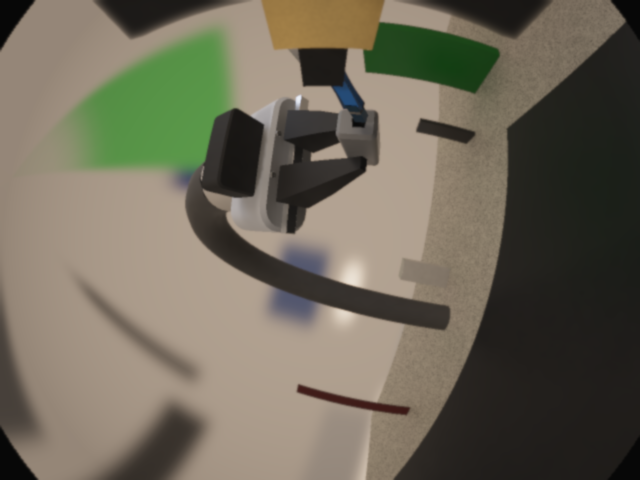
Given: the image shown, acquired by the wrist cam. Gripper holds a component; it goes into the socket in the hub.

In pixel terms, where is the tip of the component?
[361, 118]
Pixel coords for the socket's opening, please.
[358, 122]
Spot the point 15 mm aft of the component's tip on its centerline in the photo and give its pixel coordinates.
[351, 101]
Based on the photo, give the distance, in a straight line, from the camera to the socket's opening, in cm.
12.2 cm
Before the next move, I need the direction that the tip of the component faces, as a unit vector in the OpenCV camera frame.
[0.42, 0.07, 0.90]
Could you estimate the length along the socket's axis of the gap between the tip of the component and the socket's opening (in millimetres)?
4.7
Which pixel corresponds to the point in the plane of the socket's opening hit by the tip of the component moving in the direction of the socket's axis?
[362, 123]
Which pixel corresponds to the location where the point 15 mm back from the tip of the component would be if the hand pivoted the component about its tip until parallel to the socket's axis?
[357, 102]
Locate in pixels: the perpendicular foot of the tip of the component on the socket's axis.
[357, 118]
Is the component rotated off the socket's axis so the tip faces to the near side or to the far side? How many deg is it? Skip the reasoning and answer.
6 deg to the near side
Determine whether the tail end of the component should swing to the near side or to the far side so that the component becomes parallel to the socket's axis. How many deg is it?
6 deg to the near side
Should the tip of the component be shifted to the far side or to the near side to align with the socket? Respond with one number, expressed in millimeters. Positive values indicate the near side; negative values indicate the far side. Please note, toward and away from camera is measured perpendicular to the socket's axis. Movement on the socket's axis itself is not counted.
-0.4
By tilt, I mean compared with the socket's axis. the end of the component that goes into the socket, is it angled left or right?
right
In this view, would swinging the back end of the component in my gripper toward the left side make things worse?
Yes
